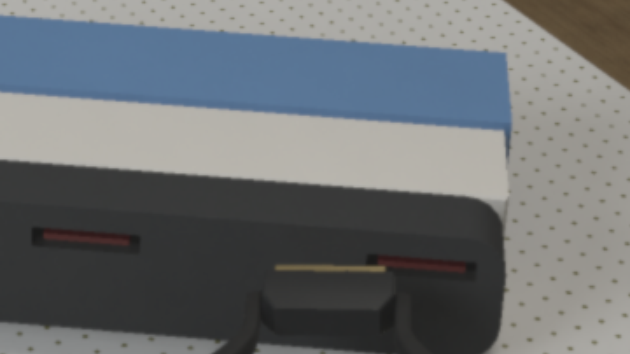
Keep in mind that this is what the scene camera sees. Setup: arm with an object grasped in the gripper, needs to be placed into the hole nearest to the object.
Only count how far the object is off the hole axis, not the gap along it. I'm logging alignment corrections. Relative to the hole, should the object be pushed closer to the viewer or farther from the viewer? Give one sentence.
It should be pushed farther from the viewer.
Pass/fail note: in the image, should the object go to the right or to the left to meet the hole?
To the right
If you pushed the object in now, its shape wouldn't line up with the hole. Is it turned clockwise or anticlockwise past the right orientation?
It's turned anticlockwise past it.
